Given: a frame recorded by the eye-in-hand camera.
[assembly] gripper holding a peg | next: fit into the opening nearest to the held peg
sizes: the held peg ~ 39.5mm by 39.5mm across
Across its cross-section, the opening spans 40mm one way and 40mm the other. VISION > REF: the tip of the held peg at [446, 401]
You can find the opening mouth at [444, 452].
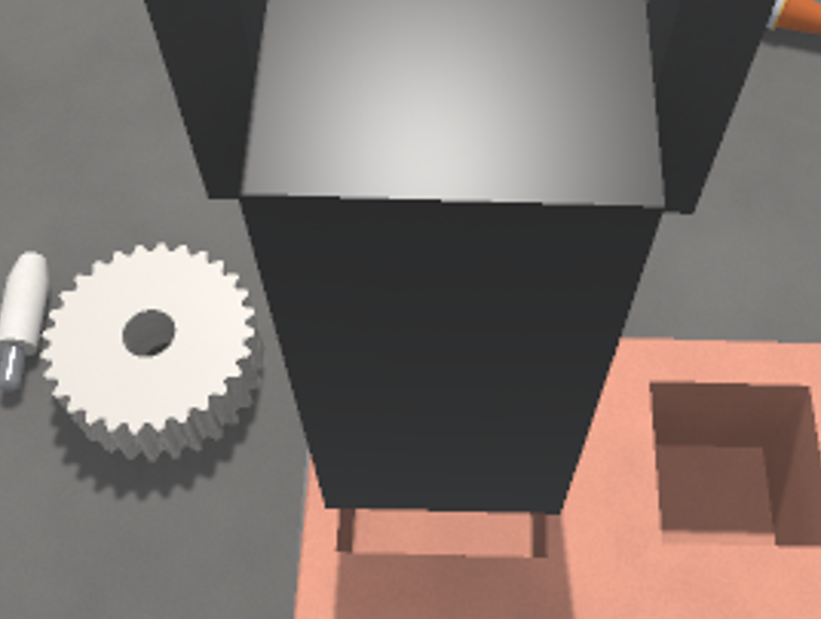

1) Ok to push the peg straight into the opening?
Yes. It's lined up and straight, so slide it straight in.
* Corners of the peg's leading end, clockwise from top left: [344, 299], [555, 305], [561, 514], [325, 508]
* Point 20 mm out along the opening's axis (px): [446, 415]
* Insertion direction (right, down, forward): [-0.03, 0.53, 0.85]
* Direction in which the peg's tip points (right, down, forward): [-0.03, 0.53, 0.85]
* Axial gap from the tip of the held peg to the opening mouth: 27 mm
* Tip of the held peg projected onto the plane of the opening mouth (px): [445, 452]
